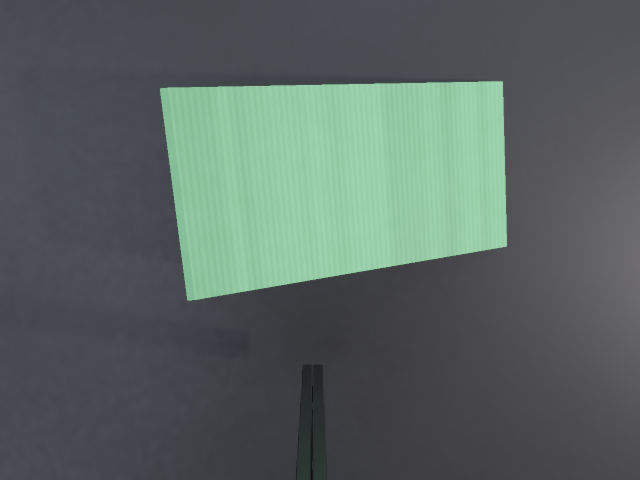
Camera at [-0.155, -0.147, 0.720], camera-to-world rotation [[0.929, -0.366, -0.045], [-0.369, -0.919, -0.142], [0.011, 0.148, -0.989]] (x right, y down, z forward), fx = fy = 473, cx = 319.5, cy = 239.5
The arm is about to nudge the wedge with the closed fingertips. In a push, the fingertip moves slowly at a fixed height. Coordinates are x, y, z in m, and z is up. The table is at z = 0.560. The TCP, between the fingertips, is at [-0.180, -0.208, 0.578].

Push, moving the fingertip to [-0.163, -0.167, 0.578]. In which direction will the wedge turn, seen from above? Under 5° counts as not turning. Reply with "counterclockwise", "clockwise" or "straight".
straight

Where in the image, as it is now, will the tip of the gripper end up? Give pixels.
[313, 242]

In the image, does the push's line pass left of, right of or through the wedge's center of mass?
Through it

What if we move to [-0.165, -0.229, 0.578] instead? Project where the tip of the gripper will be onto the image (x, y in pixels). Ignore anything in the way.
[381, 418]
